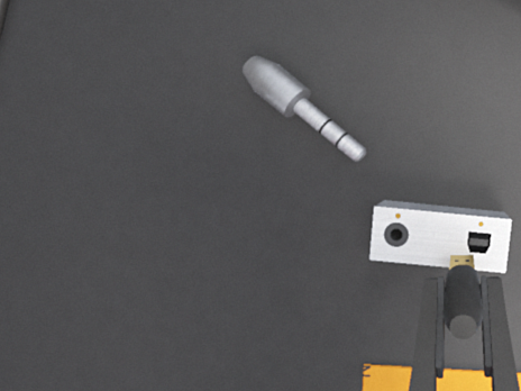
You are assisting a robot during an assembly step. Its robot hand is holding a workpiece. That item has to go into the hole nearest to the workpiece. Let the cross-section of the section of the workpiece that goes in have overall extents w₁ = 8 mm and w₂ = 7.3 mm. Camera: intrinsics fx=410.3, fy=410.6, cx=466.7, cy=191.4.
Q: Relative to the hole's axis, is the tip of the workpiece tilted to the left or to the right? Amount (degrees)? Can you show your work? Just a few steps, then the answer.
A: Tip at (462, 264)
30 mm back along its center line: (462, 306)
If it were straight, that would be at (463, 293)
The difference has a component of 0.8 px to the left
At about 3.67 px/mm, that's 0.8 / 3.67 = 0.2 mm
Its tail end leans asin(0.2 / 30) = 0° that way
Answer: 0°
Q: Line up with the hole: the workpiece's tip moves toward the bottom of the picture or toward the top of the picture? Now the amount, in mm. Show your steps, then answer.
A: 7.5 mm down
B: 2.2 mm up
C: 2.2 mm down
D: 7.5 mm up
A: Tip at (462, 264), hole at (478, 242)
Gap along the axis ≈ 0.6 mm
Pushed straight in, it lands at (462, 264)
Its miss has a component of 21.4 px toward the bottom of the picture
Scale that way ≈ 2.85 px/mm
Offset = 21.4 / 2.85 = 7.5 mm
Answer: D
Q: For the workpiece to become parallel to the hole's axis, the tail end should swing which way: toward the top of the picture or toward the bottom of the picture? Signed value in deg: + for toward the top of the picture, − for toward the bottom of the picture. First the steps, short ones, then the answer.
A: Tip at (462, 264)
30 mm back along its center line: (462, 306)
If it were straight, that would be at (463, 293)
The difference has a component of 13.2 px toward the bottom of the picture
At about 3.58 px/mm, that's 13.2 / 3.58 = 3.7 mm
Its tail end leans asin(3.7 / 30) = 7° that way, so its tip points toward the top of the picture
Answer: 7
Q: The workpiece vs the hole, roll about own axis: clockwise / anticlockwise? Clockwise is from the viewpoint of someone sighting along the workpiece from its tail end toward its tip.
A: Anticlockwise
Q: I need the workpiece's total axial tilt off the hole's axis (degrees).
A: 7
